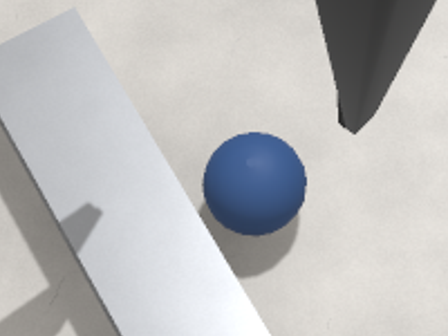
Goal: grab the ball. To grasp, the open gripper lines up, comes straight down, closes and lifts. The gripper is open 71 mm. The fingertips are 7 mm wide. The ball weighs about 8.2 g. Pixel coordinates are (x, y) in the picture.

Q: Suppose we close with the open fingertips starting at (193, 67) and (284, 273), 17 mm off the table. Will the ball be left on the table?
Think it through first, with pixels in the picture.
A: Way in: clear.
The fingers overlap it by 13 mm from their tips.
Width at the pads: 29 mm
Once gripped, the pads press on it about 10° from head-on.
Weight: about 8.2 g
Center of mass: (254, 184), 3 mm horizontally from the middle of where it's gripped
The pads can hold that.
Answer: No.
